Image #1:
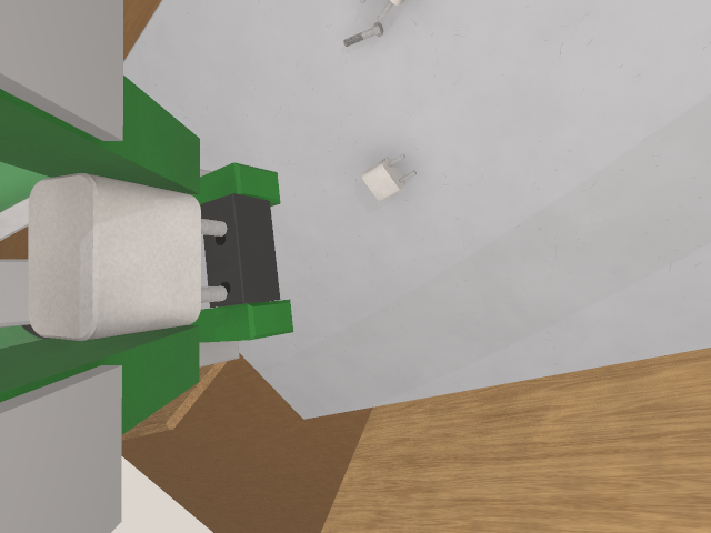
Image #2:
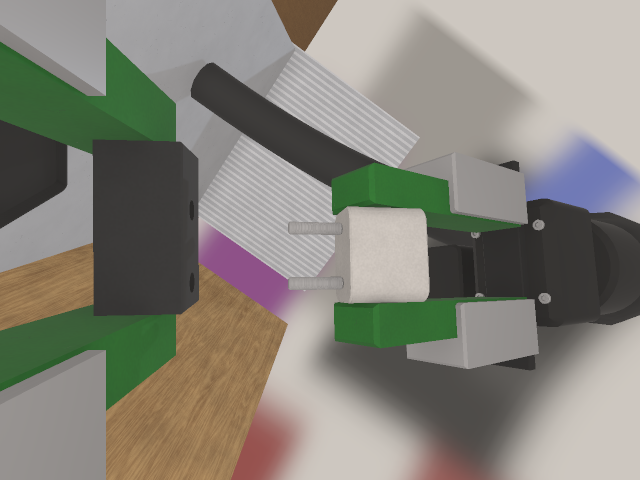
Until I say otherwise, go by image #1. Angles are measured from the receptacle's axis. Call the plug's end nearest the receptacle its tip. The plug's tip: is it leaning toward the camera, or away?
away
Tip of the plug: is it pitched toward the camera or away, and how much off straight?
Away, 6°
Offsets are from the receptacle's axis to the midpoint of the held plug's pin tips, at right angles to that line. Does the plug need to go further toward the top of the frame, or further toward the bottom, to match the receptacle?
Further toward the bottom
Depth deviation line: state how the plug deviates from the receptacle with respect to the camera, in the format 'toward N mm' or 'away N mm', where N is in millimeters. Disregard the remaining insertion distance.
toward 28.1 mm
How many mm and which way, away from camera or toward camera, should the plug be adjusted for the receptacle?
28.1 mm away from the camera.
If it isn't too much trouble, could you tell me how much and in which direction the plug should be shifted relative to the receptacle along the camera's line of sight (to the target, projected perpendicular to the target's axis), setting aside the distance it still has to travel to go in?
28.1 mm away from the camera
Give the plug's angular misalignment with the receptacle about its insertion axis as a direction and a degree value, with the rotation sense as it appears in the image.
clockwise 8 deg
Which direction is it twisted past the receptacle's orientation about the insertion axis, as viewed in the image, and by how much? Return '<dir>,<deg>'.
clockwise,8
